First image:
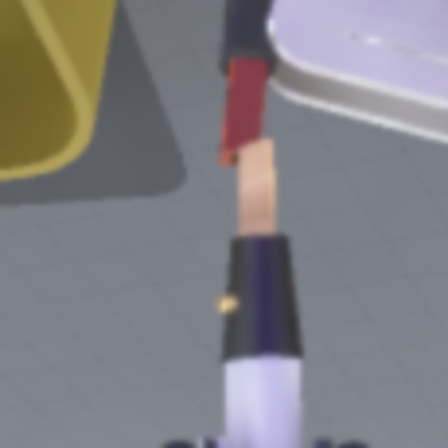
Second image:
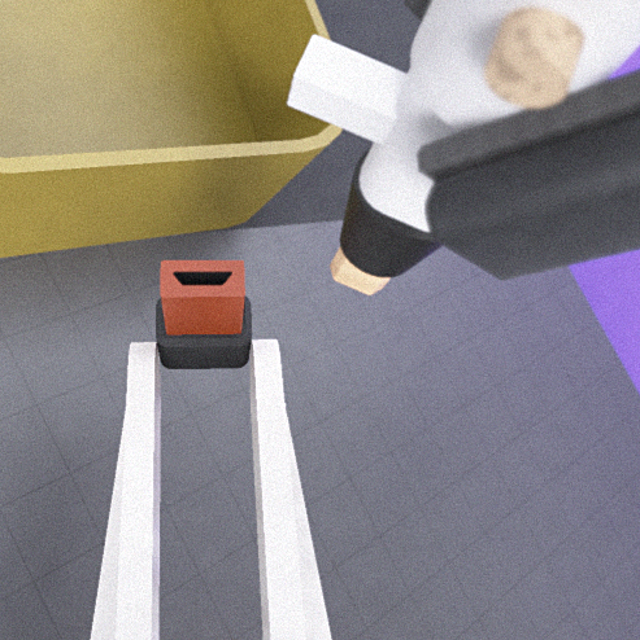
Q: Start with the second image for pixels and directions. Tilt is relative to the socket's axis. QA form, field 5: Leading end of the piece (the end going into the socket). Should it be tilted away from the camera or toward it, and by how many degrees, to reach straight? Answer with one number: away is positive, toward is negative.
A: -6°

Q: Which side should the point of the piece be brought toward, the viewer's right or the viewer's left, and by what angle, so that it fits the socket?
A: The viewer's right, 4°

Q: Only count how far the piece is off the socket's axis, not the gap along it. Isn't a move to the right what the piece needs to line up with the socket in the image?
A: No

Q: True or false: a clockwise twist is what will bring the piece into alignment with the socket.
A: False

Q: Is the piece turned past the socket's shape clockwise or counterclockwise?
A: clockwise

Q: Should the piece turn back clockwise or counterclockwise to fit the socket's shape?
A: counterclockwise
